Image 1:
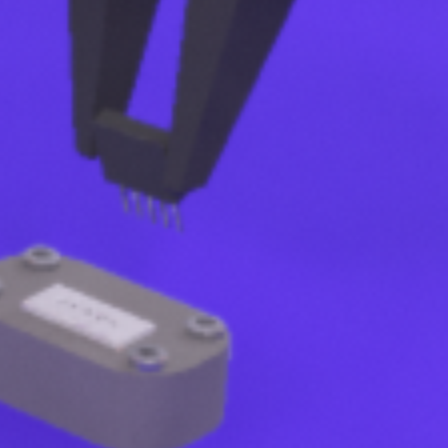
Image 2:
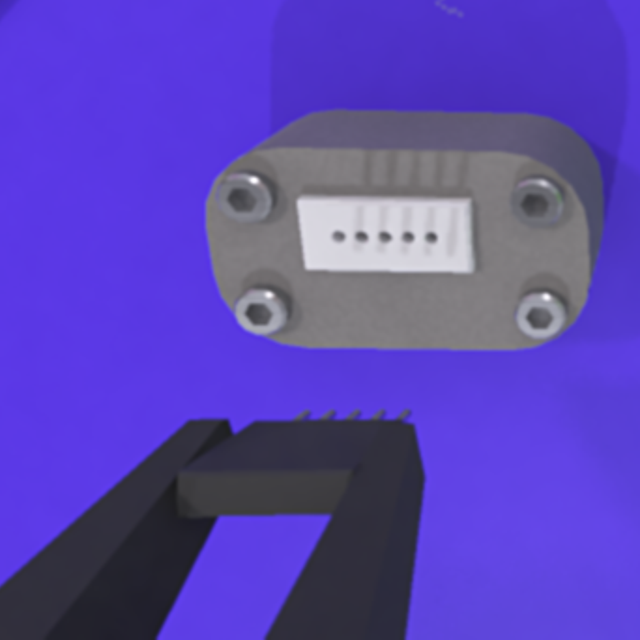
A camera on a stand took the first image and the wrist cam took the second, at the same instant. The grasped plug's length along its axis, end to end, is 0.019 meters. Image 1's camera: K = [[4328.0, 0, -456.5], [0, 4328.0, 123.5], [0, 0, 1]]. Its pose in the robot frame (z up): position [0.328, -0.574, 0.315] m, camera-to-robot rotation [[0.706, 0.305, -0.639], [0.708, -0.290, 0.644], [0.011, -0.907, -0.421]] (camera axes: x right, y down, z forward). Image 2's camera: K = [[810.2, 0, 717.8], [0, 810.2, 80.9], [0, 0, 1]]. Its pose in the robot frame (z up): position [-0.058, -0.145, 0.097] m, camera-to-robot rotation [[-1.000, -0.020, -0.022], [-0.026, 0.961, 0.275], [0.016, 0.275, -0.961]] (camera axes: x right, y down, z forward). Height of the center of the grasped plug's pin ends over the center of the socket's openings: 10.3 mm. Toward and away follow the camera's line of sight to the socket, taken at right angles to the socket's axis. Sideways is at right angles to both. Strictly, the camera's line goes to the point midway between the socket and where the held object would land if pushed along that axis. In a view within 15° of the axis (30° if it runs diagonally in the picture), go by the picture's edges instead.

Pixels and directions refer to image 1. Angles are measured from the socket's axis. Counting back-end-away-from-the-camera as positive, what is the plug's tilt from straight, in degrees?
-15 degrees

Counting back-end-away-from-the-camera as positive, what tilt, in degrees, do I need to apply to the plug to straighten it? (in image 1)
15 degrees

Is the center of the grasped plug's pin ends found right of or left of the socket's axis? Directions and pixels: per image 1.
Right

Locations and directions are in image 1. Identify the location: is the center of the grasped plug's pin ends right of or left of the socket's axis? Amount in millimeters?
9 mm right

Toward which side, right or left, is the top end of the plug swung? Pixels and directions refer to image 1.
left

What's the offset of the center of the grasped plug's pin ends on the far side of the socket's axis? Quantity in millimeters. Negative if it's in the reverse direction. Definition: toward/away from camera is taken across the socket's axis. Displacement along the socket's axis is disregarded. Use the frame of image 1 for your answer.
12

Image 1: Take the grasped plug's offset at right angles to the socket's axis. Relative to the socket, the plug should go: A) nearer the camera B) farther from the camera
A
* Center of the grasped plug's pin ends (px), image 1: (154, 221)
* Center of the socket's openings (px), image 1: (88, 311)
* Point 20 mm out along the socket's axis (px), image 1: (96, 192)
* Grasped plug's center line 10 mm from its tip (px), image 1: (143, 171)
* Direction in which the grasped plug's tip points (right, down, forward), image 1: [0.25, 0.76, 0.60]
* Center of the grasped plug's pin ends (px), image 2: (356, 413)
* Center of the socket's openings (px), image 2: (384, 238)
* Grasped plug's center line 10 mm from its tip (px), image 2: (313, 451)
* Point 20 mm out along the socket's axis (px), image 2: (297, 344)
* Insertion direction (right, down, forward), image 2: [-0.02, -0.28, 0.96]
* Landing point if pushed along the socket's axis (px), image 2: (393, 354)
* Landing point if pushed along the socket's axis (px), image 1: (149, 281)

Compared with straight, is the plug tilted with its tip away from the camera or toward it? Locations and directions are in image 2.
It's tilted with its tip away from the camera.
